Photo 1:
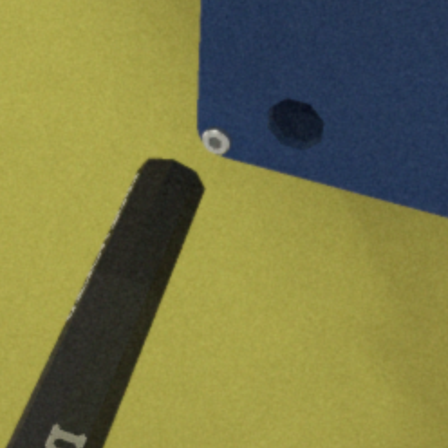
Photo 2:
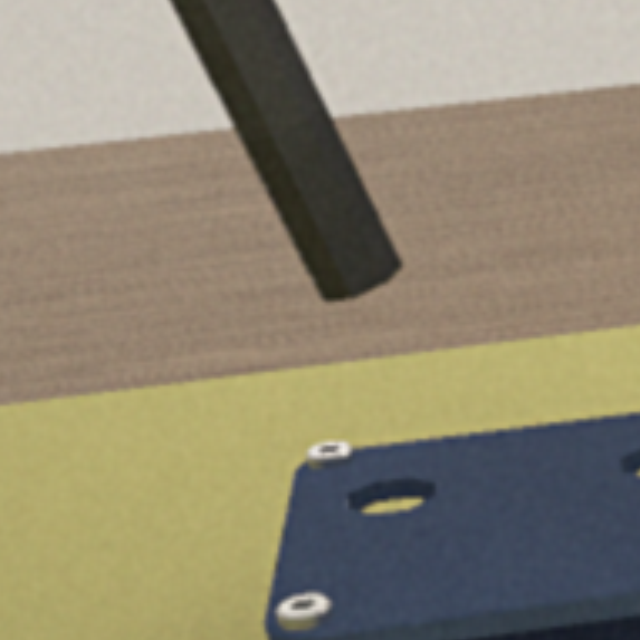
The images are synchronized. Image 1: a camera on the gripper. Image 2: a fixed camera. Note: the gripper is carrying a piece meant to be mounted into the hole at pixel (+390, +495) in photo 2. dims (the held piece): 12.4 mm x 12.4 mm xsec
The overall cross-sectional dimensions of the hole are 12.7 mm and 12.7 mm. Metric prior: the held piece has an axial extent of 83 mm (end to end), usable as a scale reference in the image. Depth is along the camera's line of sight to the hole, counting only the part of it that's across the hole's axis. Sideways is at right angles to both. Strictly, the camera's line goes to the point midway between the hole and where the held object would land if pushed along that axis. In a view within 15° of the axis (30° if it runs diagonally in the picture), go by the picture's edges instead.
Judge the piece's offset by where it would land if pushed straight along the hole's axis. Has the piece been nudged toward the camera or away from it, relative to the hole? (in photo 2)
Away from it
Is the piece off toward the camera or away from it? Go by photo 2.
away
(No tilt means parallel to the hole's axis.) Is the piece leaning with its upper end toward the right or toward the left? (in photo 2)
Its upper end is leaning toward the left.
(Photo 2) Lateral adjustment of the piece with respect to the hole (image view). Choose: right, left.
Left
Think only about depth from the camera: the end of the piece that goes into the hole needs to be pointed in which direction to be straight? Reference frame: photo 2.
Toward the camera
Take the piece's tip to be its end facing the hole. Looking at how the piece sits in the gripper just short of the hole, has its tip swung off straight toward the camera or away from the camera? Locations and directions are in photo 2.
Its tip has swung 3° away from the camera.
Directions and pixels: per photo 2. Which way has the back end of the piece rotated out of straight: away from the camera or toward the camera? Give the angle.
Toward the camera, 3°
